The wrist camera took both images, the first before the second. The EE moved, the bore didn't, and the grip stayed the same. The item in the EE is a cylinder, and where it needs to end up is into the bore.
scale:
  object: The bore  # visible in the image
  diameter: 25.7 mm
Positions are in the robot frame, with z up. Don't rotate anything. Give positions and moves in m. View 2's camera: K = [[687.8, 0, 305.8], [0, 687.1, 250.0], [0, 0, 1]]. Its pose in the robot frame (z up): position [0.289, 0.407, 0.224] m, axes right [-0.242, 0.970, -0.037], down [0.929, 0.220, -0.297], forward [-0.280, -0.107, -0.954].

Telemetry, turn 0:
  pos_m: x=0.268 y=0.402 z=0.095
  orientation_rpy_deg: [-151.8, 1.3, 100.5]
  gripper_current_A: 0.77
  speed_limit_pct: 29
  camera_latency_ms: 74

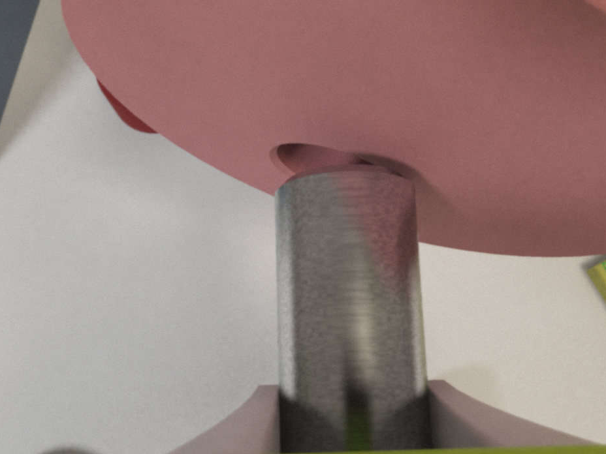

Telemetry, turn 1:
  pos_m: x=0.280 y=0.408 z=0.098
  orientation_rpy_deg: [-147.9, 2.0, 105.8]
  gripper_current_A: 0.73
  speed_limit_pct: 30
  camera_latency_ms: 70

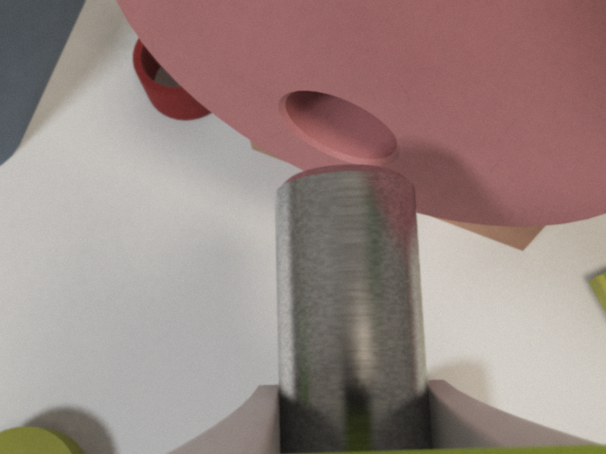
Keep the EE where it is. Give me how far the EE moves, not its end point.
x=0.000 y=0.000 z=0.000

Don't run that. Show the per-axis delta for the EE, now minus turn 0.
x=0.012 y=0.006 z=0.003
